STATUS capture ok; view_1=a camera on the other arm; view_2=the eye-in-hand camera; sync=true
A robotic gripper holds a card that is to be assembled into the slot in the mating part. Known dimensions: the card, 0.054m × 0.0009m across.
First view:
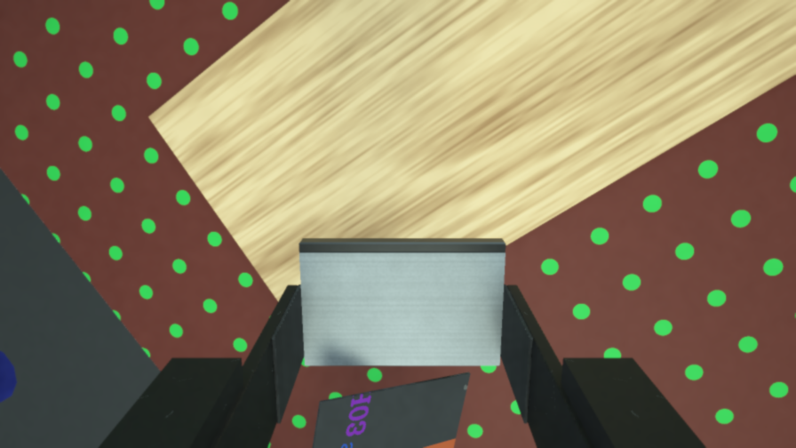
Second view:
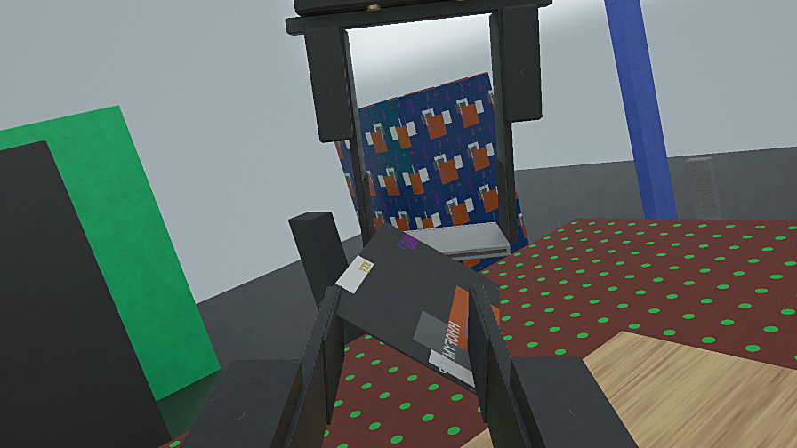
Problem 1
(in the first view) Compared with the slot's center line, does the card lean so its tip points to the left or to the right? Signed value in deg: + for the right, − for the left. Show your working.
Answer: Tip at (402, 385)
20 mm back along its center line: (390, 442)
If it were straight, that would be at (402, 443)
The difference has a component of 11.2 px to the left
At about 3.24 px/mm, that's 11.2 / 3.24 = 3.5 mm
Its rear end leans asin(3.5 / 20) = 10° that way, so its tip points to the right
So: 10
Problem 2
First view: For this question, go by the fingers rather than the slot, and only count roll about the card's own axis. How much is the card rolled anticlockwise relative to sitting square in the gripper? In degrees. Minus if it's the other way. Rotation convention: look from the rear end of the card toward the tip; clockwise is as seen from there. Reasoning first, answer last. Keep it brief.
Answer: Across its tip, its midline runs from (324, 400) to (466, 372)
Square in the fingers, that would run from (316, 376) to (484, 394)
So it's rolled about 28° clockwise
So: -28
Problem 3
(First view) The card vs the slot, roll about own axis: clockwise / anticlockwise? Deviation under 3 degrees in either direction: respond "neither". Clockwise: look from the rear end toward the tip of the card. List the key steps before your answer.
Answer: Across its tip, its midline runs from (324, 400) to (466, 372)
Matched to the slot, that would run from (317, 372) to (485, 398)
So it's rolled about 33° clockwise
So: Clockwise
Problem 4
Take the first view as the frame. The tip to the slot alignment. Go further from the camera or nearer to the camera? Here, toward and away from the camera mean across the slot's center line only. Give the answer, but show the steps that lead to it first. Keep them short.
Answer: The first view: tip at (402, 385), slot at (402, 362)
The second view: tip at (441, 253), slot at (441, 257)
Let g be the gap along the axis, d the offset away from the first view's camera, and s the offset to the right in the first view
s ≈ -0.1 mm
In the first view it looks 6.7 mm out along the axis: 0.88 g - 0.48 d = 6.7
In the second view it looks -1.3 mm out along the axis: 0.32 g + 0.94 d + 0.11 s = -1.3
Solving: g = 5.8 mm, d = -3.3 mm
So: Further
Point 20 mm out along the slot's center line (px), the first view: (402, 420)
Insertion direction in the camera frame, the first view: [0.00, -0.97, -0.25]
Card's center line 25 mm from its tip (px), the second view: (434, 274)
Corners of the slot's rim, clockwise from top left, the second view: (379, 261), (504, 248), (504, 252), (379, 265)
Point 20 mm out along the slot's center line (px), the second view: (445, 273)
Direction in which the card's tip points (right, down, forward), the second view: [0.18, -0.27, 0.95]
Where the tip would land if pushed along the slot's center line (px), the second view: (441, 249)
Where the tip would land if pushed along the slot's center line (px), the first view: (402, 367)
